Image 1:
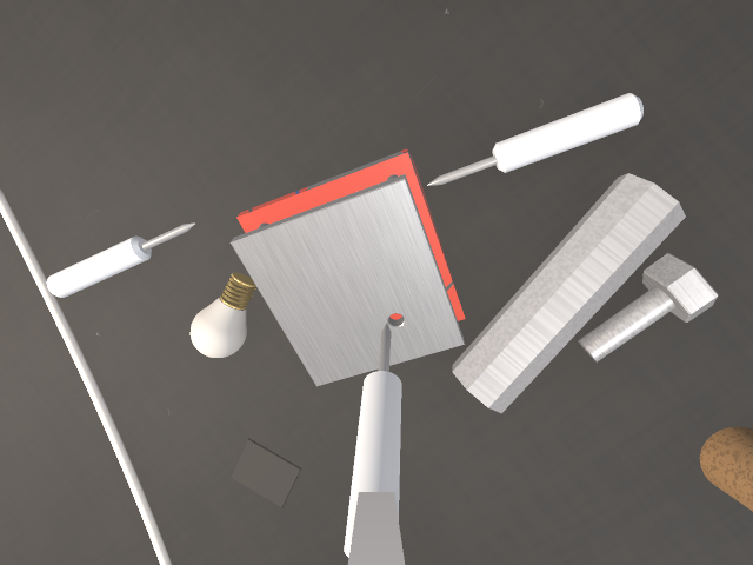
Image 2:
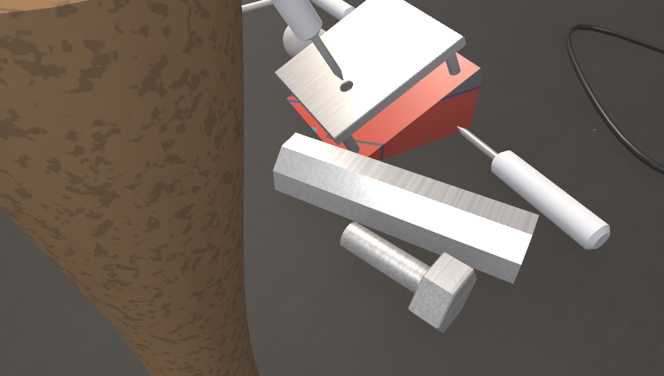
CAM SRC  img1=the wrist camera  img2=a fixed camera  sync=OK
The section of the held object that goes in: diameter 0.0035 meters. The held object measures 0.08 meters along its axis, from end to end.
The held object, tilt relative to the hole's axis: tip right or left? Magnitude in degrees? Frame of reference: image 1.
Right, 3°

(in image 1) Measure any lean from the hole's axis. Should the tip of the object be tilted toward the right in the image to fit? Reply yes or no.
no
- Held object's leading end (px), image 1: [386, 323]
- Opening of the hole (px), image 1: [396, 320]
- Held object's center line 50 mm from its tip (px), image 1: [378, 441]
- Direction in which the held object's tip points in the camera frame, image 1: [0.06, -0.56, 0.82]
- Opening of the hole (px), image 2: [346, 86]
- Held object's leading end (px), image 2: [343, 80]
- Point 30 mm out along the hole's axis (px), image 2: [317, 34]
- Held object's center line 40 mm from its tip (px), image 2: [295, 9]
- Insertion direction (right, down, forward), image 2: [0.40, 0.51, 0.76]
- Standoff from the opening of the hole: 1.1 mm
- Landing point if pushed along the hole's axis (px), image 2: [343, 81]
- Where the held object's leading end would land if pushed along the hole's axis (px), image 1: [386, 321]
